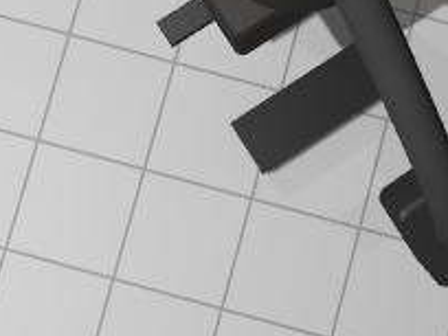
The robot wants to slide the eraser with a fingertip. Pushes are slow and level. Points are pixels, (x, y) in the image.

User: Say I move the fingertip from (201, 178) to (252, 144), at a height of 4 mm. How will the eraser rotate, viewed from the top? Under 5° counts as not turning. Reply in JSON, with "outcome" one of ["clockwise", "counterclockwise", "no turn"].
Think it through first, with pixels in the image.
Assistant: In the image, it goes mostly right.
The center of mass is at (308, 108).
The push's line passes through the center of mass.
Pushing right, through the center of mass, slides it with almost no turn.
Answer: {"outcome": "no turn"}
